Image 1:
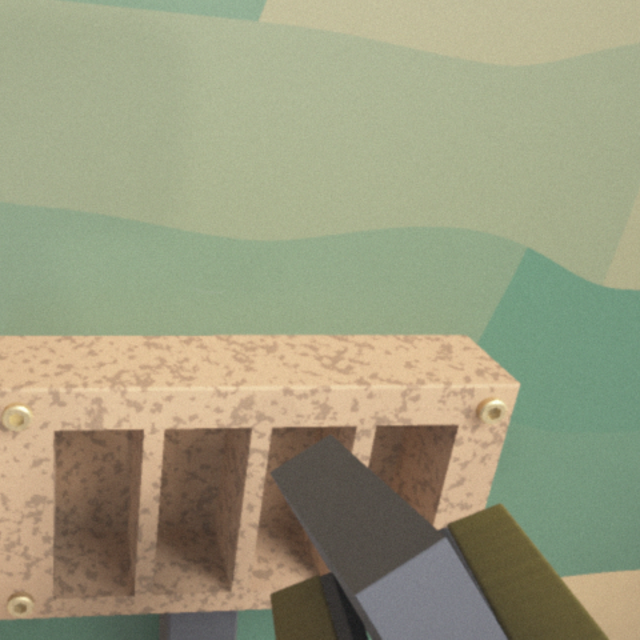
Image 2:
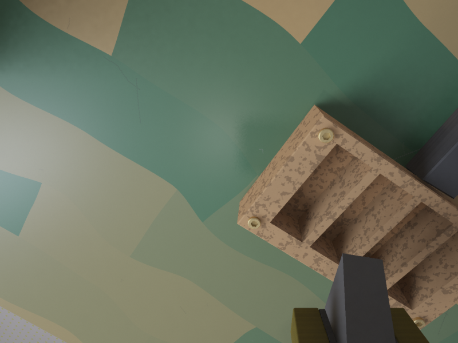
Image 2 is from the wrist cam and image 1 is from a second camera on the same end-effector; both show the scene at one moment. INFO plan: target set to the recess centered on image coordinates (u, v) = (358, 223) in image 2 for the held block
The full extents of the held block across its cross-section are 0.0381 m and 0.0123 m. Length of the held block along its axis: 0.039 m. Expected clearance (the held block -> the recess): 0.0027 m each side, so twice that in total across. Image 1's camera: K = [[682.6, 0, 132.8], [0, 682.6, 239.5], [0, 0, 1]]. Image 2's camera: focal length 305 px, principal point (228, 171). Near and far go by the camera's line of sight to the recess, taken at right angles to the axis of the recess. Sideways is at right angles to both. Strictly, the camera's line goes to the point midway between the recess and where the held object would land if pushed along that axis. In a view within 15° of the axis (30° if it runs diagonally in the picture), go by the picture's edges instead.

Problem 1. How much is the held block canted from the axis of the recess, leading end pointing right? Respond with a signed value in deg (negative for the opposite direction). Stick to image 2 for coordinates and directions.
16

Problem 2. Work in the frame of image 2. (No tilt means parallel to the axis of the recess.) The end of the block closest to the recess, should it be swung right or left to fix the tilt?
It should be swung left.

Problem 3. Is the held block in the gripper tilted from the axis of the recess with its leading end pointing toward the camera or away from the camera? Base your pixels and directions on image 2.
Toward

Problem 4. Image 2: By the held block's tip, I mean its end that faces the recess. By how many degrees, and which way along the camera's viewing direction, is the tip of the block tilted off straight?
12° toward the camera

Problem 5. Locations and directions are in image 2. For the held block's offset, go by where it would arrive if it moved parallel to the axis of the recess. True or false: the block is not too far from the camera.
False

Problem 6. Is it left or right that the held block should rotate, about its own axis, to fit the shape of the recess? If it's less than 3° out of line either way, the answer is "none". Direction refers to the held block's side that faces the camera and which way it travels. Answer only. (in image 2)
Right

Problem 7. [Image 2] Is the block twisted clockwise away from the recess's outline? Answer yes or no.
No
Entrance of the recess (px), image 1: (300, 512)
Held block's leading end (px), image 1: (356, 546)
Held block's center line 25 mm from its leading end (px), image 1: (426, 633)
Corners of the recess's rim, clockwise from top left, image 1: (272, 427), (357, 425), (326, 588), (249, 591)
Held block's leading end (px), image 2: (350, 285)
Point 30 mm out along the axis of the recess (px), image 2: (385, 272)
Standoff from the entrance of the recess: 24.0 mm
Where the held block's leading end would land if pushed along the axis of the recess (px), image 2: (335, 246)
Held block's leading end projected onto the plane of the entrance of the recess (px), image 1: (310, 455)

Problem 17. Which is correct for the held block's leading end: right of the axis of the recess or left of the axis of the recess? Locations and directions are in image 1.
Right

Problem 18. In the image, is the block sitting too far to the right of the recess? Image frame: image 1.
Yes
